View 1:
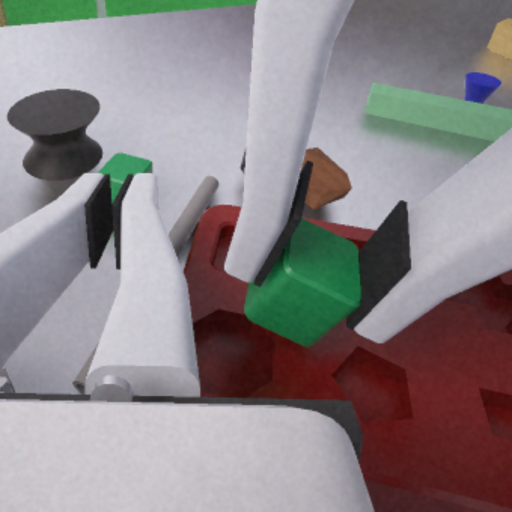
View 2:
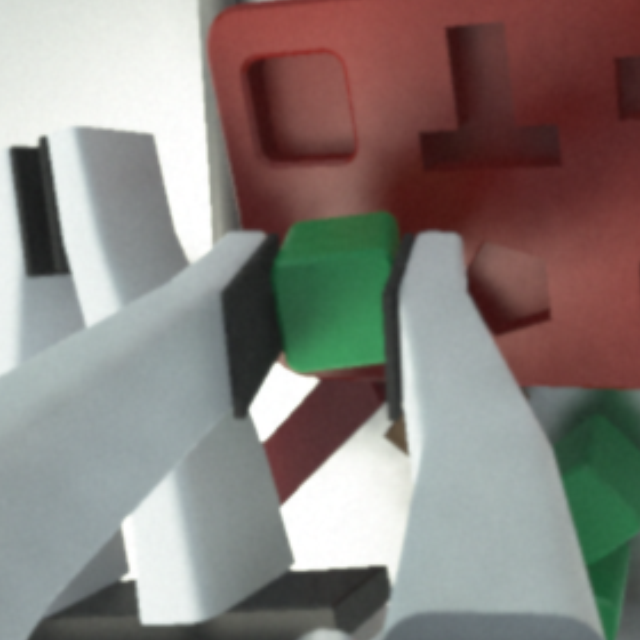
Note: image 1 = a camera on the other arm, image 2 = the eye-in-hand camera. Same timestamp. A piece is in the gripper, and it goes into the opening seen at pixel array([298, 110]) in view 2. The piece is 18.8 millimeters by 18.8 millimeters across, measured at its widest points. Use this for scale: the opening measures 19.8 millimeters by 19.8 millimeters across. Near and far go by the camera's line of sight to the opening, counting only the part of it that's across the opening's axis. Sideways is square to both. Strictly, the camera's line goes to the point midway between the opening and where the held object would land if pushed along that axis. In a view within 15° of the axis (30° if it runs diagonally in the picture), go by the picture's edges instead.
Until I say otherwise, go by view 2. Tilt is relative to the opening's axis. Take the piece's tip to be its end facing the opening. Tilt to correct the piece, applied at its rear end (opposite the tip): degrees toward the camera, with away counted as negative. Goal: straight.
-18°
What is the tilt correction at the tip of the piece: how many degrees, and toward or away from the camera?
18° toward the camera
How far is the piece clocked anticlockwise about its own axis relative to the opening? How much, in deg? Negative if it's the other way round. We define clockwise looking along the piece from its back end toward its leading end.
-1
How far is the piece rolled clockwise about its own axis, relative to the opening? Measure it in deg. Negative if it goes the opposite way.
1
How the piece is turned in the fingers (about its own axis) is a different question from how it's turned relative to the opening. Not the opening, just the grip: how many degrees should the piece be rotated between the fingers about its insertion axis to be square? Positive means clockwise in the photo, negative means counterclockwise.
5°
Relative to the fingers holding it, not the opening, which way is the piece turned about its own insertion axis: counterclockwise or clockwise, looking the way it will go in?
Counterclockwise
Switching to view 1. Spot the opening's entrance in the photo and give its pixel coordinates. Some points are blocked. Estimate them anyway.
(247, 248)
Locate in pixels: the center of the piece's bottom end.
(280, 302)
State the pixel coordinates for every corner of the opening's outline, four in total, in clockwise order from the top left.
(222, 221), (280, 232), (275, 279), (210, 266)
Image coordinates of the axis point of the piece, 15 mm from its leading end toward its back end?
(311, 270)
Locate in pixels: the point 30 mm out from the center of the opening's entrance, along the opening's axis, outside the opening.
(256, 175)
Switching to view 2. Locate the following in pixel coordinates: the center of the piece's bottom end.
(349, 265)
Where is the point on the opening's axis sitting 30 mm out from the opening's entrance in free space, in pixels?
(204, 150)
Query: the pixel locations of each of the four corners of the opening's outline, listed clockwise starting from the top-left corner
(241, 60), (338, 52), (355, 160), (260, 164)
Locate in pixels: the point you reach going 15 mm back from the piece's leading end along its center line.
(342, 298)
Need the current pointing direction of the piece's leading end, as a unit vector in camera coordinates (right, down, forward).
[-0.09, -0.26, 0.96]
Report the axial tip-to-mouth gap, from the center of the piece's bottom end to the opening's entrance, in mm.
11.3
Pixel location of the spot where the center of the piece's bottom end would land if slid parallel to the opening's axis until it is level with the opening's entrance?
(374, 243)
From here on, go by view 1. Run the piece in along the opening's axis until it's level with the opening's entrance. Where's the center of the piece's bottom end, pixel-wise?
(274, 328)
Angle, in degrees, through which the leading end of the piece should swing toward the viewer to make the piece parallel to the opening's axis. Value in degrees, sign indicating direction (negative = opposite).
0
